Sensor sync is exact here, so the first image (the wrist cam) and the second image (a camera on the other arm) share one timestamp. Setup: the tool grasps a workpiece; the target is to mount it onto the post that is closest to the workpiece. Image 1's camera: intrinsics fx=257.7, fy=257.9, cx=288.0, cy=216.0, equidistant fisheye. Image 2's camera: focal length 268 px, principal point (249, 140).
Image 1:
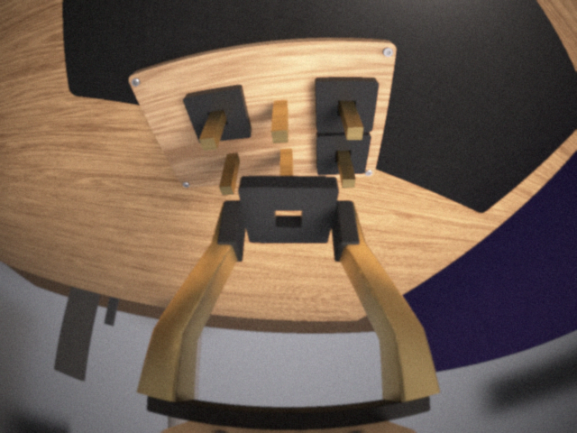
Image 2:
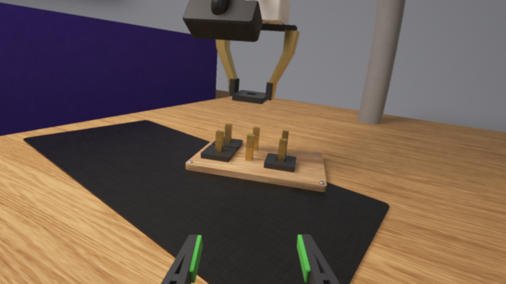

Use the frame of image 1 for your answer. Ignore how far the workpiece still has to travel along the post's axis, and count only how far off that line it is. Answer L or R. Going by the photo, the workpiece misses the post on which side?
R
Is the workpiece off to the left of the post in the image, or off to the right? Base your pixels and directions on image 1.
It's off to the right.
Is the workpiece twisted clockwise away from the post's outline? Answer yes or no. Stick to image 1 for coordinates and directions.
Yes
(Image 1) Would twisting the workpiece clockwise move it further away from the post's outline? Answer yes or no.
Yes
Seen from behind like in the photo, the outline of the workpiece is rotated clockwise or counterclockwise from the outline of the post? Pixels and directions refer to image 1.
clockwise
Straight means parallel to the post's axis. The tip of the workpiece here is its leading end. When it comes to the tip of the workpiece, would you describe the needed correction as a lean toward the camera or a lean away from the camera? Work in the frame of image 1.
Toward
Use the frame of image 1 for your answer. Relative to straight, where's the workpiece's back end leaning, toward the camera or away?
It's leaning toward the camera.
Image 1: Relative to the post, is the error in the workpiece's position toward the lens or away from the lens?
Away from the lens
